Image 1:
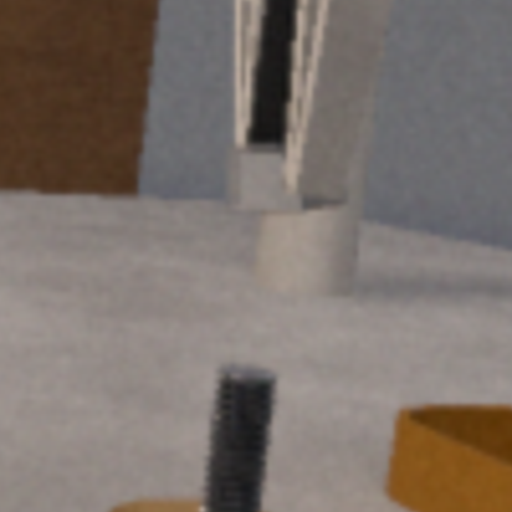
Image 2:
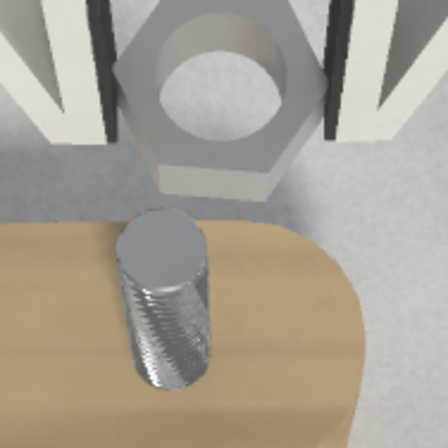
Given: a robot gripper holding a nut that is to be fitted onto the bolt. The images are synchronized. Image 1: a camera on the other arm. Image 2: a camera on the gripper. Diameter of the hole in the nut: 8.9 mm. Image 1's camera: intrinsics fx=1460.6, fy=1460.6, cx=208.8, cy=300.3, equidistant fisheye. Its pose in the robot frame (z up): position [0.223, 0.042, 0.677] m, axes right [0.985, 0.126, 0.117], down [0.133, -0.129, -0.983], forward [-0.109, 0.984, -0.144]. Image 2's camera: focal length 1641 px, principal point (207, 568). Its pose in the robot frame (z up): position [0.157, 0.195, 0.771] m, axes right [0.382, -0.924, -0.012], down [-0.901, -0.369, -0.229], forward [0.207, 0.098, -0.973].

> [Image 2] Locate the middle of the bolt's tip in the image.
(161, 248)
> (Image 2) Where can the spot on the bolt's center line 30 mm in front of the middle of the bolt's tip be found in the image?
(144, 60)
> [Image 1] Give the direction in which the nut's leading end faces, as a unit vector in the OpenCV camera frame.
[0.03, 0.98, 0.20]
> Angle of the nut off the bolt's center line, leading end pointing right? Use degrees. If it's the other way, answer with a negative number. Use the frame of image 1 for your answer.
8
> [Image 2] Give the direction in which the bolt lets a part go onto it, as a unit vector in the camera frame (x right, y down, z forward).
[0.01, 0.23, 0.97]
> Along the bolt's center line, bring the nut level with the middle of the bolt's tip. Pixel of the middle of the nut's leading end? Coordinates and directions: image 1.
(265, 380)
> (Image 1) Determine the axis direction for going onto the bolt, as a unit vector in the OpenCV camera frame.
[-0.12, 0.98, 0.14]
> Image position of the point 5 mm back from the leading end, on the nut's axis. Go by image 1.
(286, 162)
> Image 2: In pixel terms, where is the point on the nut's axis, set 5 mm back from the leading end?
(220, 86)
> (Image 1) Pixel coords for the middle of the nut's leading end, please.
(287, 204)
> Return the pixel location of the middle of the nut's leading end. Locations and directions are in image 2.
(219, 111)
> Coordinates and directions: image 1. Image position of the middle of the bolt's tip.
(247, 371)
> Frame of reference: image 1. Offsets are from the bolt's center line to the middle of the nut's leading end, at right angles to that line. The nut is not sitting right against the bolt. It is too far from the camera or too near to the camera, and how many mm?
Too near to the camera, by 5 mm.
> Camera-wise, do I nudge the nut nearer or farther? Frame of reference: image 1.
farther
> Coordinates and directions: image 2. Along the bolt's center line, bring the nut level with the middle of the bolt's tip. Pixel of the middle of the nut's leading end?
(220, 240)
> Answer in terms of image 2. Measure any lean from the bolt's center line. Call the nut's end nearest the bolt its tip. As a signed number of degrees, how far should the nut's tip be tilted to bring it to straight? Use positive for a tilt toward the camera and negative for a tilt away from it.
+9°
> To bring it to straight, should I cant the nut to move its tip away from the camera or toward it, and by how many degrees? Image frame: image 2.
Tip toward the camera, 9°
